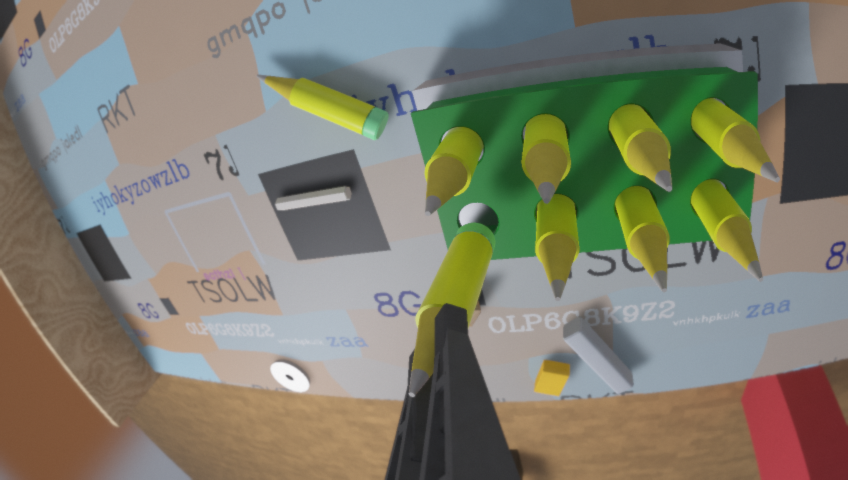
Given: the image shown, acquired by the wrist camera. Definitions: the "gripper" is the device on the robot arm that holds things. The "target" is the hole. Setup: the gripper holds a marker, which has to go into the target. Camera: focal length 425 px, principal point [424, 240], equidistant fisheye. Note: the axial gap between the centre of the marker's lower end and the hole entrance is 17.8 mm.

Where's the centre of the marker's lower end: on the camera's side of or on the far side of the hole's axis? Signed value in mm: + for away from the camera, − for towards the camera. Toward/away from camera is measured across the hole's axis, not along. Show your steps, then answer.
Leading end at [475, 239], hole at [478, 221]
Gap along the axis ≈ 17.8 mm
Pushed straight in, it lands at [481, 220]
Its miss has a component of 2.4 px towards the camera
Scale that way ≈ 1.81 px/mm
Offset = 2.4 / 1.81 = 1.3 mm
Final answer: -1.3
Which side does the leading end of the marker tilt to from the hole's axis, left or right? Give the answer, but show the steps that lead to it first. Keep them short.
Leading end at [475, 239]
50 mm back along its center line: [446, 311]
If it were straight, that would be at [453, 315]
The difference has a component of 7.6 px left
At about 2.89 px/mm, that's 7.6 / 2.89 = 2.6 mm
Its back end leans asin(2.6 / 50) = 3° that way, so its leading end points right
Final answer: right
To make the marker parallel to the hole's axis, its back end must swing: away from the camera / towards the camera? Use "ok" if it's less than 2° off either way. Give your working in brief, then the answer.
Leading end at [475, 239]
50 mm back along its center line: [446, 311]
If it were straight, that would be at [453, 315]
The difference has a component of 1.9 px towards the camera
At about 2.09 px/mm, that's 1.9 / 2.09 = 0.9 mm
Its back end leans asin(0.9 / 50) = 1° that way, so its leading end points away from the camera
Final answer: ok
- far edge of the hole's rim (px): [473, 238]
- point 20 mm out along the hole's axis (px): [471, 244]
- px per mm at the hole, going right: 2.1
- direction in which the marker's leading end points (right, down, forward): [0.30, -0.49, 0.82]
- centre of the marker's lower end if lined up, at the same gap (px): [472, 241]
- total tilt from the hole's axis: 3°
